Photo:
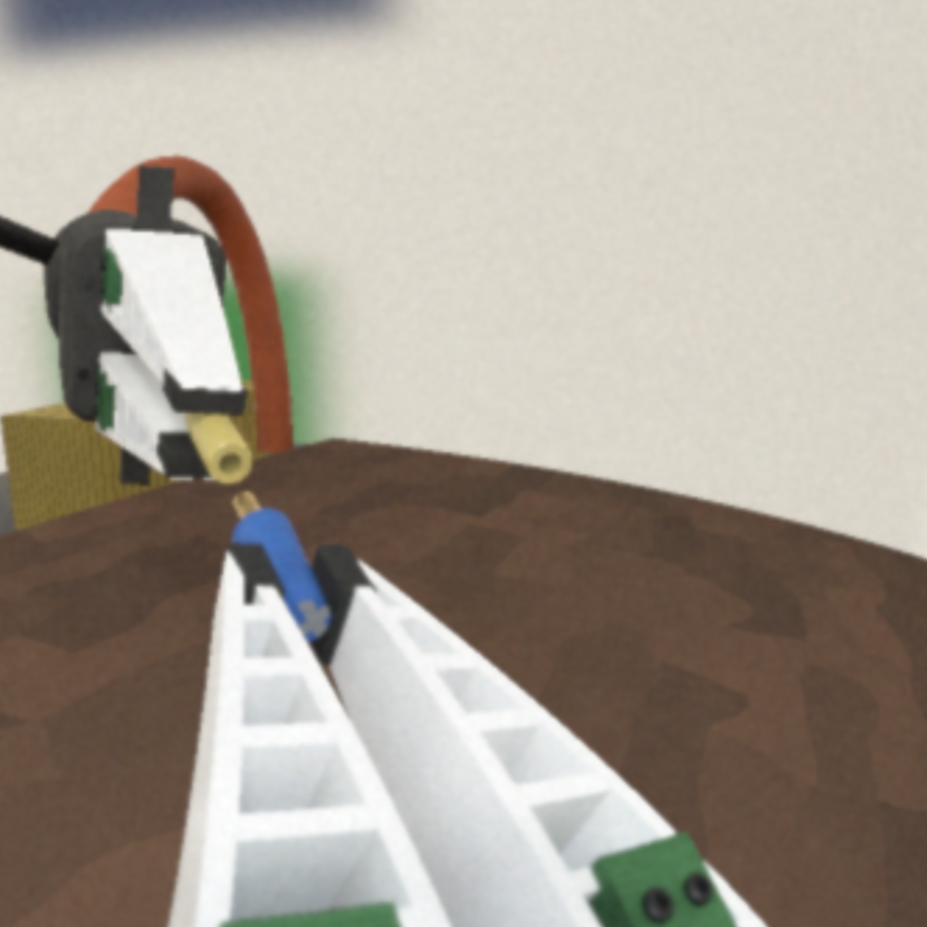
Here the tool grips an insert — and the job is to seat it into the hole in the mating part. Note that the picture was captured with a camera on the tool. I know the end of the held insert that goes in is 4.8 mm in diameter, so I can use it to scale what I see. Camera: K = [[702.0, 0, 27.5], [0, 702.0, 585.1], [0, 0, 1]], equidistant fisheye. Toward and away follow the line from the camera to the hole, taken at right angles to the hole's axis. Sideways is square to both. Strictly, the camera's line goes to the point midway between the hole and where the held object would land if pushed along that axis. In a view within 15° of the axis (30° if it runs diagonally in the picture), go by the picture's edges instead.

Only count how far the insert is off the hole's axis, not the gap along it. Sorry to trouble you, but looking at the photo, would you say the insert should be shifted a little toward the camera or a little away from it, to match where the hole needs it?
toward
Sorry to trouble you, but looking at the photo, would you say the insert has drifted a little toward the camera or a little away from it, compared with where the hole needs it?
away
